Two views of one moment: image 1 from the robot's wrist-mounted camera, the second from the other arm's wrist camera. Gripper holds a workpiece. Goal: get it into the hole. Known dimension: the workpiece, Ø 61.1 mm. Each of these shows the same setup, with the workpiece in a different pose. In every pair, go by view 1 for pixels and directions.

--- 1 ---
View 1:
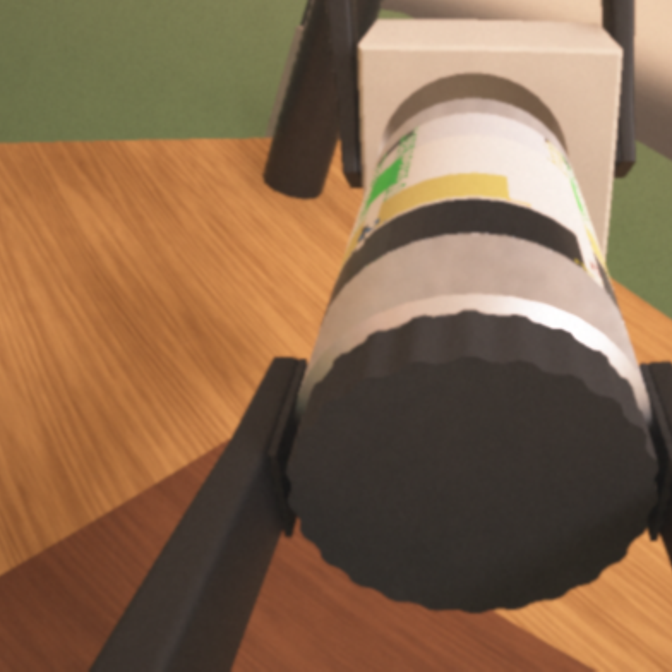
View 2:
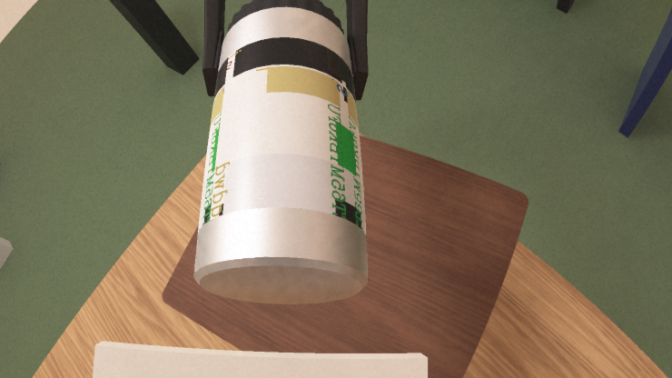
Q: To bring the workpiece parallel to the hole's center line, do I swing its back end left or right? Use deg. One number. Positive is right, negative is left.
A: 0
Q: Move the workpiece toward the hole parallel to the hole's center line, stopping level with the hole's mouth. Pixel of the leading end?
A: [473, 166]

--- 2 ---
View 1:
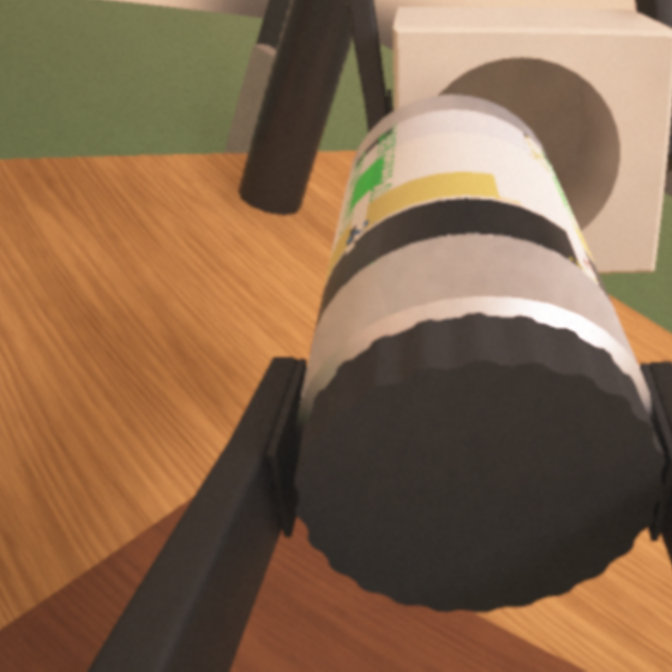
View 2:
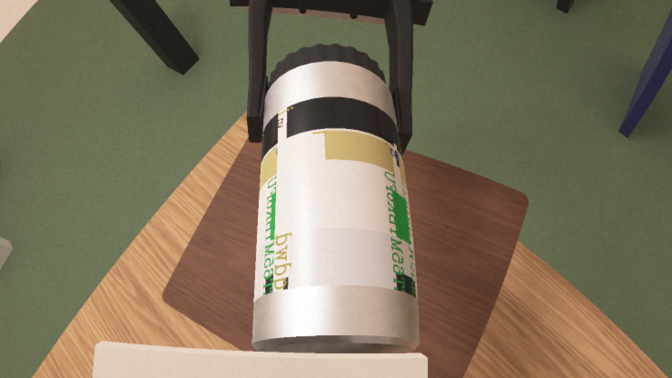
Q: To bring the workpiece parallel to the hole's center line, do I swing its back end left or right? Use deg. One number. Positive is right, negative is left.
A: +1
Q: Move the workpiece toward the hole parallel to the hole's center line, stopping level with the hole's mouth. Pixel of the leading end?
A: [449, 187]
